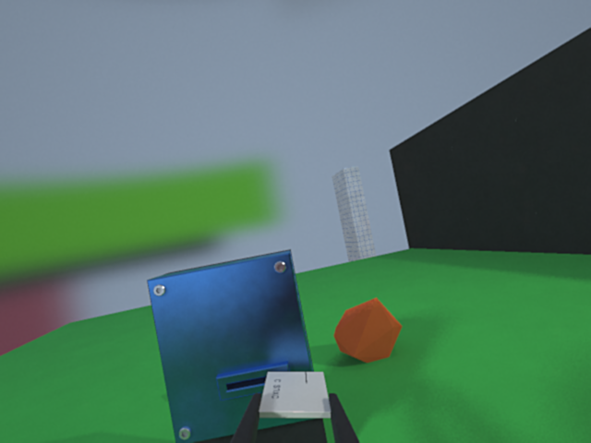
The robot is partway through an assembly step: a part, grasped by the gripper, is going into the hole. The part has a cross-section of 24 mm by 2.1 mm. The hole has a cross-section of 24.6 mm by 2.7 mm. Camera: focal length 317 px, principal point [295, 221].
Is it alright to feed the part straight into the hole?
No. Roll the part 11 deg counterclockwise, as seen from its back end. Move the part 17.4 mm left and 6.7 mm away from the camera. Then push it straight in.
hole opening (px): [253, 382]
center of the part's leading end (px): [295, 374]
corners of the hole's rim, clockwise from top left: [225, 384], [281, 374], [282, 380], [226, 391]
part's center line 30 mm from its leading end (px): [294, 411]
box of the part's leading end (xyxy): [267, 371, 323, 376]
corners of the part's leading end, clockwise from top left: [267, 371], [323, 371], [323, 376], [267, 376]
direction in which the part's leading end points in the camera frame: [0.01, 0.06, 1.00]
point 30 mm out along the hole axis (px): [242, 424]
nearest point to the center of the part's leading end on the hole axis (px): [253, 384]
